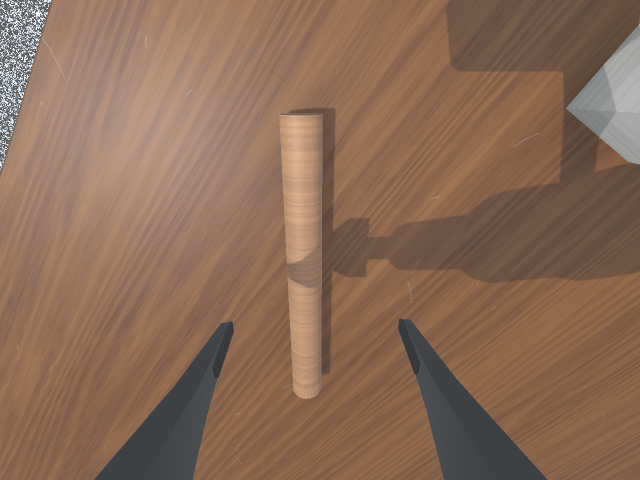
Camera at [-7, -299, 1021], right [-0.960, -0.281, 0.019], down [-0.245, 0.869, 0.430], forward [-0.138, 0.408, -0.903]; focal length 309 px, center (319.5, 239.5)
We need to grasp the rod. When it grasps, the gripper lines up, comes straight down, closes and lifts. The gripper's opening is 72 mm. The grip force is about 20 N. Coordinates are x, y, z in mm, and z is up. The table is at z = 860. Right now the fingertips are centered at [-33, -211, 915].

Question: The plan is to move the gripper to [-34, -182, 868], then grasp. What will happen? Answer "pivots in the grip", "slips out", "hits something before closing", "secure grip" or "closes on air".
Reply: secure grip

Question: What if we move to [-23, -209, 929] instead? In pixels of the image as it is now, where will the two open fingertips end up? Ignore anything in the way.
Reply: [198, 348] and [381, 345]
